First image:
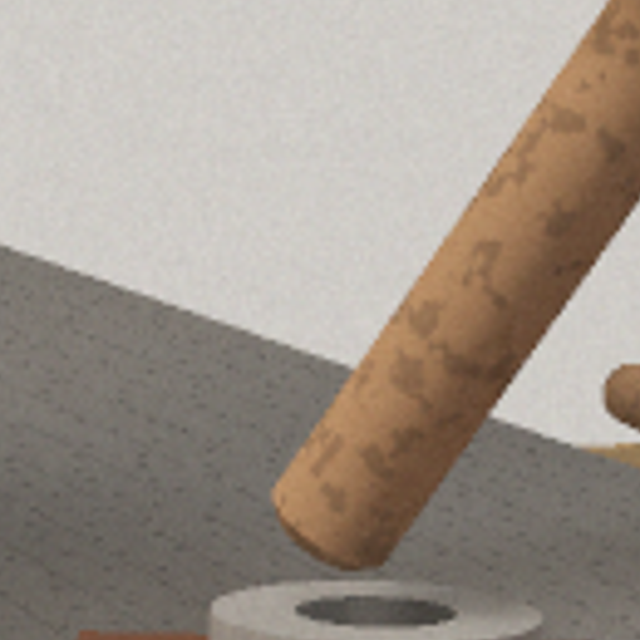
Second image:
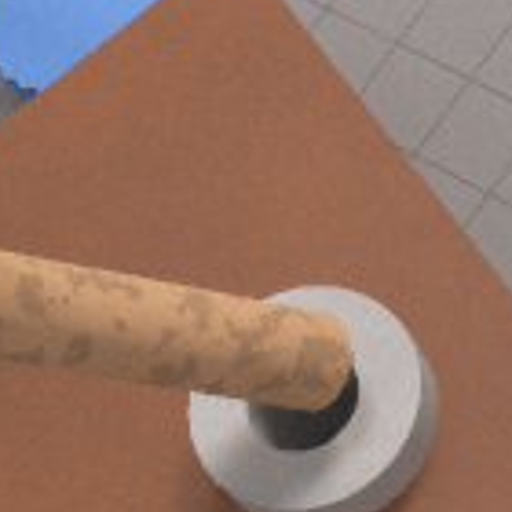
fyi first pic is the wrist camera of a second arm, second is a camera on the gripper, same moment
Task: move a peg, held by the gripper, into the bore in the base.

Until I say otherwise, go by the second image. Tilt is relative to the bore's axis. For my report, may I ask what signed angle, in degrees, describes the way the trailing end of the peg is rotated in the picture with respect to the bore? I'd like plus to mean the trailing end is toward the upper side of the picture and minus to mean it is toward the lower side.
-3°
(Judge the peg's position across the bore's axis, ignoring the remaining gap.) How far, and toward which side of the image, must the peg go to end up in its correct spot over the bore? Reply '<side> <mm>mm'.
left 4.4mm
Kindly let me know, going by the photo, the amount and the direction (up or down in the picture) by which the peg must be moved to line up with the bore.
Down, 0.7 mm
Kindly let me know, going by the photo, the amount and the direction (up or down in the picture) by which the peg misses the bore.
Up, 0.7 mm
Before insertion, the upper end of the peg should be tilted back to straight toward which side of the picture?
Right
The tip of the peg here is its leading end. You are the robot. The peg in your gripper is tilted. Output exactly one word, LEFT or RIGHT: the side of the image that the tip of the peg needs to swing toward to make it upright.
LEFT
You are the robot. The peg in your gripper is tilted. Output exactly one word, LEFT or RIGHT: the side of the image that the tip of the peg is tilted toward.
RIGHT
